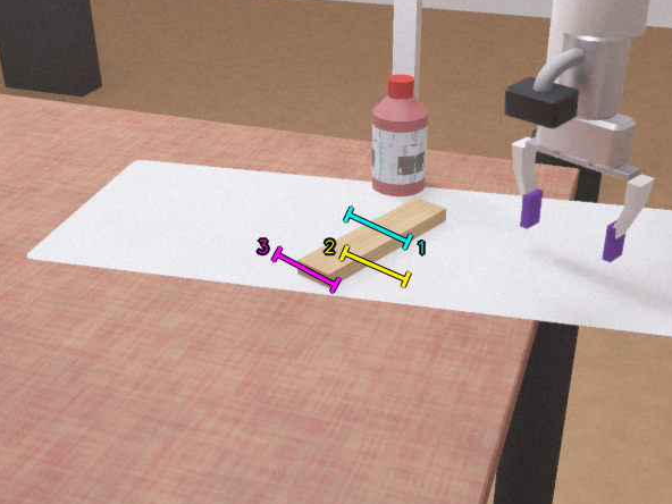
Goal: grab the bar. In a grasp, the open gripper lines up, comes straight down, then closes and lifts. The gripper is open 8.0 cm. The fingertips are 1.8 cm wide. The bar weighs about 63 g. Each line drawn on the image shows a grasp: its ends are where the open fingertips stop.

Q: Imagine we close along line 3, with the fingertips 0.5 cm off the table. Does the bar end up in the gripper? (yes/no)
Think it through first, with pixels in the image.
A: Open fingertips: (276, 254) and (335, 285)
Way in: clear.
The fingers overlap it by 0.9 cm from their tips.
Width at the pads: 3.8 cm
Once gripped, the pads press on it head-on.
Weight: about 63 g
Center of mass: (375, 239), 8.5 cm horizontally from the middle of where it's gripped
The pads can hold that.
Answer: yes
